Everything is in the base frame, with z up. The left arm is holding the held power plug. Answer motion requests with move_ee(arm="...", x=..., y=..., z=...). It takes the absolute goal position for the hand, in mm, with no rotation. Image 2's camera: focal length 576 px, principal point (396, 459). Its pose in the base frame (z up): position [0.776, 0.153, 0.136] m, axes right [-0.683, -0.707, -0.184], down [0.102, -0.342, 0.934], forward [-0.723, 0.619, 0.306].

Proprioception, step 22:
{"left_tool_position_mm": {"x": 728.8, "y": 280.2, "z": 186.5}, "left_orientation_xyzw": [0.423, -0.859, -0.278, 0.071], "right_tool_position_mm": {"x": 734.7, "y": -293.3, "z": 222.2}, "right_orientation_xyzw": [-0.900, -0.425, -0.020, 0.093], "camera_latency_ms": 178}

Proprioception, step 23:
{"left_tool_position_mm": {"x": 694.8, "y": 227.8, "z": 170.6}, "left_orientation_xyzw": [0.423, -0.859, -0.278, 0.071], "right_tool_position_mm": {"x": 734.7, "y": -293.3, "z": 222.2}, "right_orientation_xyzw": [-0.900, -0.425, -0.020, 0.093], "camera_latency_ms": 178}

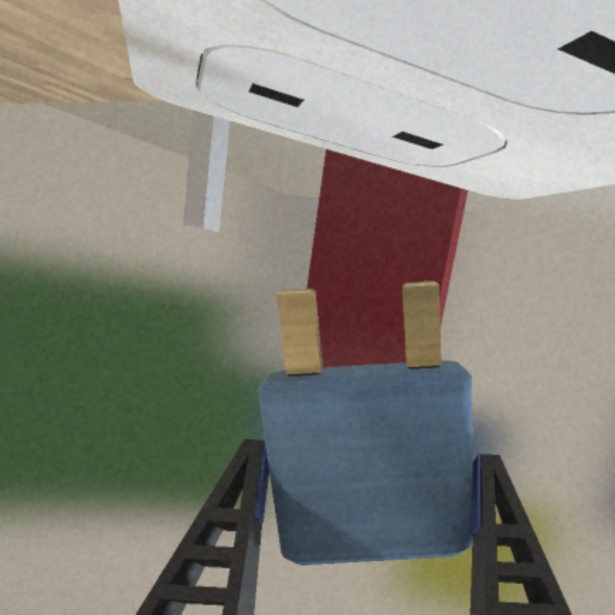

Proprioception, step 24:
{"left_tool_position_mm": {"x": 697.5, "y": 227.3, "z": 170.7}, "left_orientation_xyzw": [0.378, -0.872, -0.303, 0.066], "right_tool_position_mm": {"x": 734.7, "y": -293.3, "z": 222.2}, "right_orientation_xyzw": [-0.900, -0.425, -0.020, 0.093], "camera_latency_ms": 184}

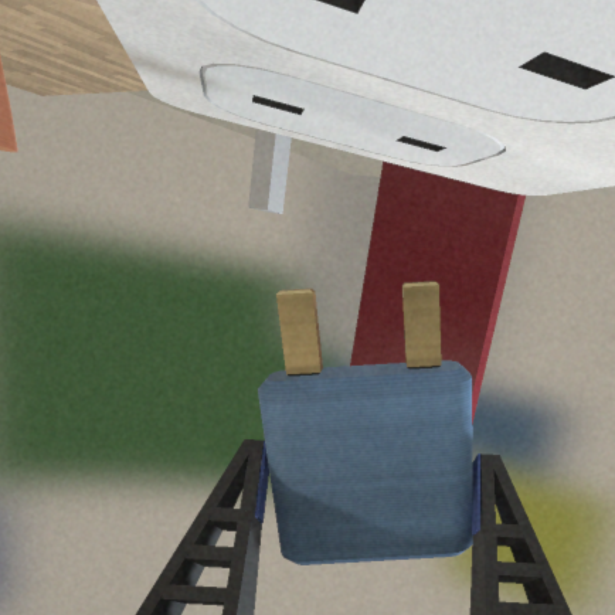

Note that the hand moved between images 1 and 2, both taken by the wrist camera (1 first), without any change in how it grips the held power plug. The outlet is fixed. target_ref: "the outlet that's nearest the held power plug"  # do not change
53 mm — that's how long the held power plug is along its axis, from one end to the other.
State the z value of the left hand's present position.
170.7
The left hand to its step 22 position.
move_ee(arm="left", x=728.8, y=280.2, z=186.5)
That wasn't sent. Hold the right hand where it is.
move_ee(arm="right", x=734.7, y=-293.3, z=222.2)
